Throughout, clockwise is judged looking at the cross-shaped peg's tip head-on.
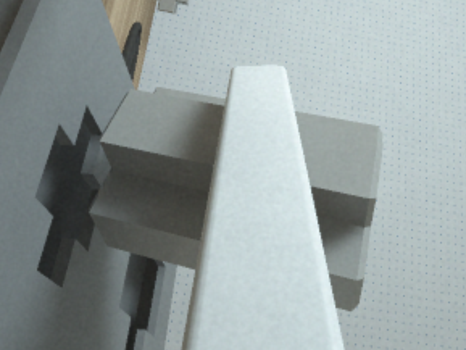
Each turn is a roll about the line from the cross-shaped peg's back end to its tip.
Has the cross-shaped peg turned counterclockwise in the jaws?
no
